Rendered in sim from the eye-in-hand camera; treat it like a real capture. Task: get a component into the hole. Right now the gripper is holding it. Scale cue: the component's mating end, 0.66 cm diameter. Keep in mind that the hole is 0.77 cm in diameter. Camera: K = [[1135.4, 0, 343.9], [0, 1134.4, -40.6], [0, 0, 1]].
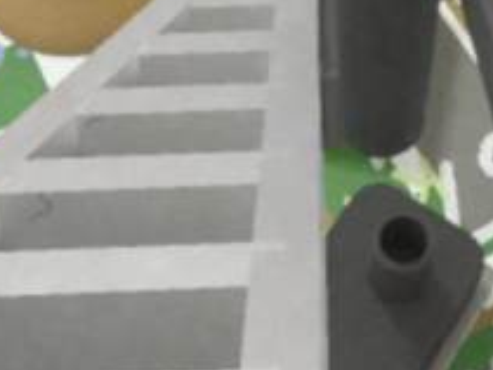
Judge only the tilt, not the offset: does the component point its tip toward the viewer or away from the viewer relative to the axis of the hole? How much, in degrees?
0°

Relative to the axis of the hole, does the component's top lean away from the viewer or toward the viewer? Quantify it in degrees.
0°

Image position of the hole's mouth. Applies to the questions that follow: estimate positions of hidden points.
[403, 239]

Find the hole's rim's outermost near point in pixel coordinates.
[401, 264]

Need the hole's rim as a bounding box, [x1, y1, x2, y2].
[379, 216, 428, 264]

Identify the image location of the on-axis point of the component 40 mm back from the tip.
[385, 31]

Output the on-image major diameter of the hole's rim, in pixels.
50 px

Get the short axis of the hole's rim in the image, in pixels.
48 px

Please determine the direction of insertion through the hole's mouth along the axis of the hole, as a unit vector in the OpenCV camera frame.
[0.00, 0.54, 0.84]

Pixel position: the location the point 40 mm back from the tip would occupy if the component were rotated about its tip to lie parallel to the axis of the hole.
[387, 31]

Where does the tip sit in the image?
[378, 165]

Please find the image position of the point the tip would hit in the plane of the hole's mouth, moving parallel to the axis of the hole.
[375, 208]

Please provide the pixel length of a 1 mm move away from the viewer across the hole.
6.2

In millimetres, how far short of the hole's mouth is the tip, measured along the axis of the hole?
17.6 mm

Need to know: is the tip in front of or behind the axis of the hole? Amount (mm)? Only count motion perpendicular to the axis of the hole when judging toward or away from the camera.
behind, 4.6 mm

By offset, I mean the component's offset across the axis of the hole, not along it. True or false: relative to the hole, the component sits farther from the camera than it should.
True

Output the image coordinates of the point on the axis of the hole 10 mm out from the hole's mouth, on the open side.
[406, 217]
